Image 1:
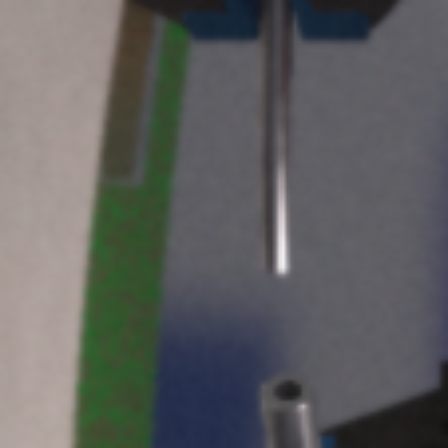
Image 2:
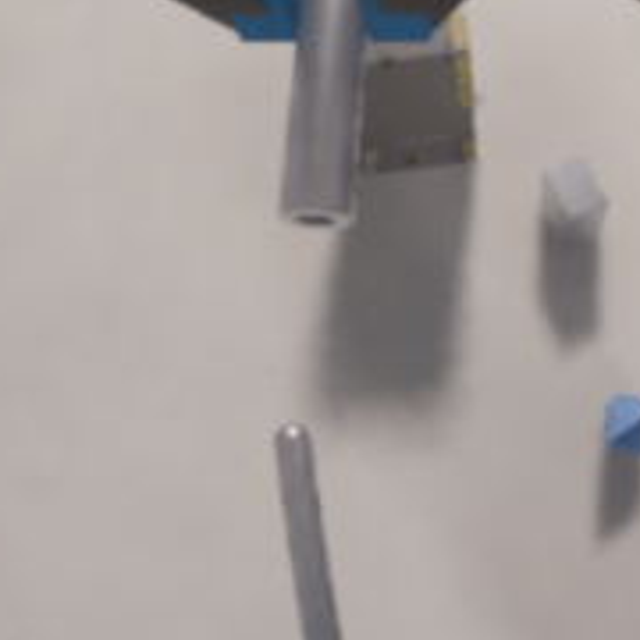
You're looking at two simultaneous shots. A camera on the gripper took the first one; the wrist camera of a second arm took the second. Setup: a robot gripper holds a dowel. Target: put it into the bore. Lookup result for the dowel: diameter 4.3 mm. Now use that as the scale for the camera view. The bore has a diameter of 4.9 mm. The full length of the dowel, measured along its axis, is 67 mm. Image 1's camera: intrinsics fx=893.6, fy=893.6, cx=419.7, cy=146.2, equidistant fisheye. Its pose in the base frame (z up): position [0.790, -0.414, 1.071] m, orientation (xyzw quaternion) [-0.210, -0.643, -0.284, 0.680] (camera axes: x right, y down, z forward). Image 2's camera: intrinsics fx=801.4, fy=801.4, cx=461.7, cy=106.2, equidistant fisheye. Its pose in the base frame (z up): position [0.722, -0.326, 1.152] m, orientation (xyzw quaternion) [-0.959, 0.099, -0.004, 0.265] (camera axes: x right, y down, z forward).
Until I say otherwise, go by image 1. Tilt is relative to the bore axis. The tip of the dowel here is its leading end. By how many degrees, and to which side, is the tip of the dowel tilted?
3° to the left

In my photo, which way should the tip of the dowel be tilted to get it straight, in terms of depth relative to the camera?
Toward the camera

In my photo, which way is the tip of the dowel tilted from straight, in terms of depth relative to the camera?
Away from the camera

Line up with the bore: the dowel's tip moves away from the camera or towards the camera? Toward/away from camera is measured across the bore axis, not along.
towards

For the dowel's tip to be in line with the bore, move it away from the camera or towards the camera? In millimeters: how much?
2 mm towards

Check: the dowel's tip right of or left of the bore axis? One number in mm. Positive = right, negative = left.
0
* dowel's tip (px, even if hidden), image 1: (275, 270)
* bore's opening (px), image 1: (287, 391)
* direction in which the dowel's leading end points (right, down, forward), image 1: [-0.11, 0.76, 0.64]
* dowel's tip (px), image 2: (290, 423)
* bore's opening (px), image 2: (315, 220)
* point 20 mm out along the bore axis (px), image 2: (306, 387)
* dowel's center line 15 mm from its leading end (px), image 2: (308, 553)
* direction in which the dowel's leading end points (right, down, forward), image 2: [-0.18, -0.85, 0.50]
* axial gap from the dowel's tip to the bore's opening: 24 mm
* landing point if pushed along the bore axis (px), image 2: (302, 220)
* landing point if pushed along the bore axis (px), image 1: (288, 384)
